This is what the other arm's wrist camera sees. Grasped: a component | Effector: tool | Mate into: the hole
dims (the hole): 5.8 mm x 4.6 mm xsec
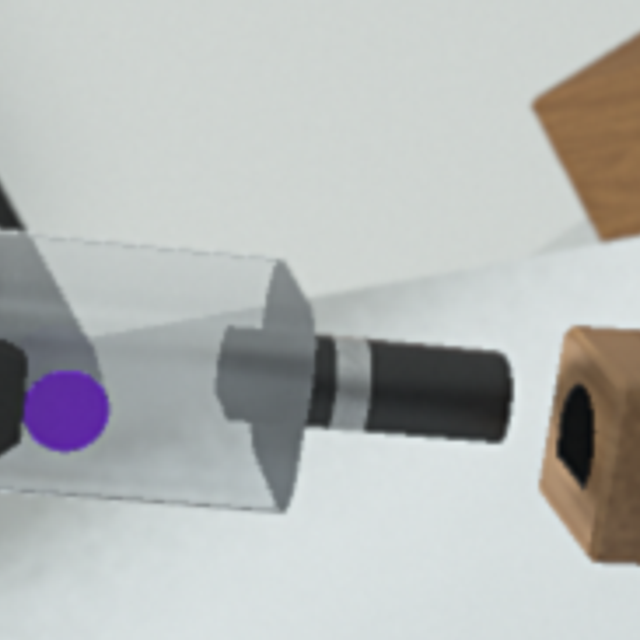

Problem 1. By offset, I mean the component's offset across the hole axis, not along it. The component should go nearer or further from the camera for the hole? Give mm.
Nearer, 3.7 mm.
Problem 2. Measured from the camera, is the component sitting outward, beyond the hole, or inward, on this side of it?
Outward
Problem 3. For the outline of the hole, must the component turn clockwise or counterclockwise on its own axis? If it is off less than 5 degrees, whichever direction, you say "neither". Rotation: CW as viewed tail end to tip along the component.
neither
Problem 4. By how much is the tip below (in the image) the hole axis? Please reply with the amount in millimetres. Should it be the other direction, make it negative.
-1.8
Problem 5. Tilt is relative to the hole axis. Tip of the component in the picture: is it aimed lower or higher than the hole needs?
lower
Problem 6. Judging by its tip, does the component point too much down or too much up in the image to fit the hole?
down
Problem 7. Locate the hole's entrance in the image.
(575, 441)
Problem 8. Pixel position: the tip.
(498, 402)
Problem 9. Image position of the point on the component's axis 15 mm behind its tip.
(222, 377)
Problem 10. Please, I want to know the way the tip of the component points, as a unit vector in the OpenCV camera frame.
[0.98, 0.09, 0.15]
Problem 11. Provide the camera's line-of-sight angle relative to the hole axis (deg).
71
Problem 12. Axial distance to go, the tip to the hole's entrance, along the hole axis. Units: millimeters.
3.1 mm
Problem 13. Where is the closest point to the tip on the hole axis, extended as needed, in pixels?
(517, 437)
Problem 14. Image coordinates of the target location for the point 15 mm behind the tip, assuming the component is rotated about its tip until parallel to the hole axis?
(221, 385)
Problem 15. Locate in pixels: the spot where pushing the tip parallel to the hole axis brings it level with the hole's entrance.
(554, 405)
